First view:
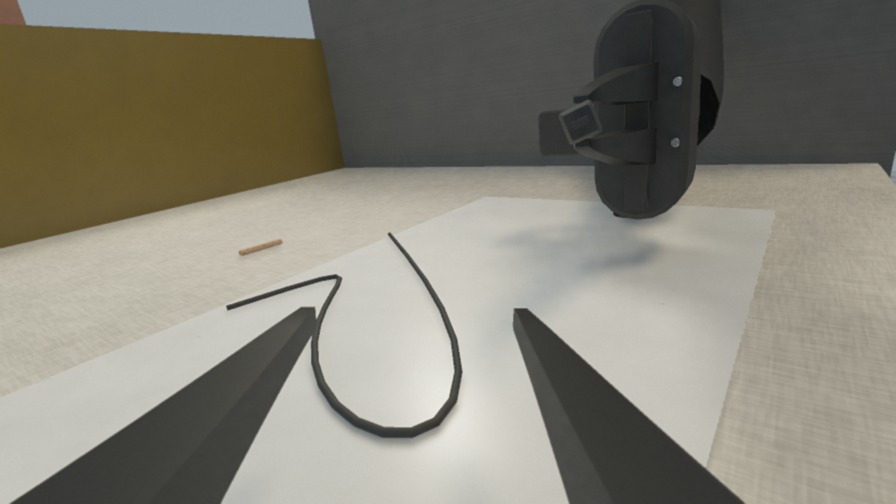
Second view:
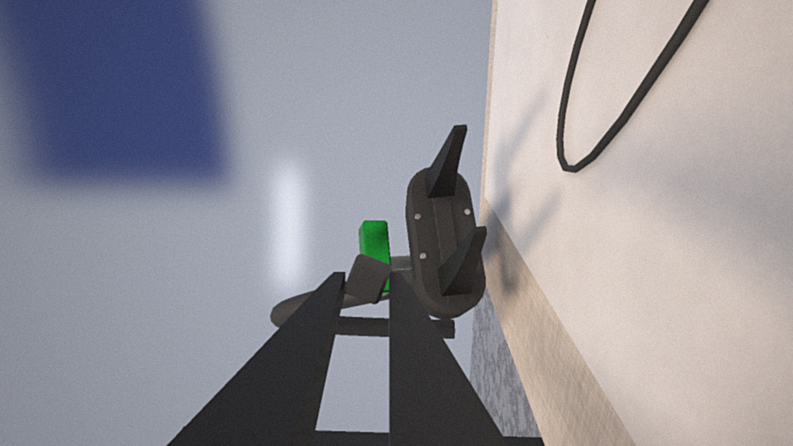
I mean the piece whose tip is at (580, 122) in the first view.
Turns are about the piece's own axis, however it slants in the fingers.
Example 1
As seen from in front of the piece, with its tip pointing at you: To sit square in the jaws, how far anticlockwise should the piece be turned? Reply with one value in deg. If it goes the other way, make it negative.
-21
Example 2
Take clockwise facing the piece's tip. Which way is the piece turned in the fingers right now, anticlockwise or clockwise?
Anticlockwise
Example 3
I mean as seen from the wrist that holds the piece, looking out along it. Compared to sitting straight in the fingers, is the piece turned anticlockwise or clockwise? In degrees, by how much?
21° clockwise
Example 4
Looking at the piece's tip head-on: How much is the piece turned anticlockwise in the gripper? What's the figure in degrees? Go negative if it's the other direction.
+21
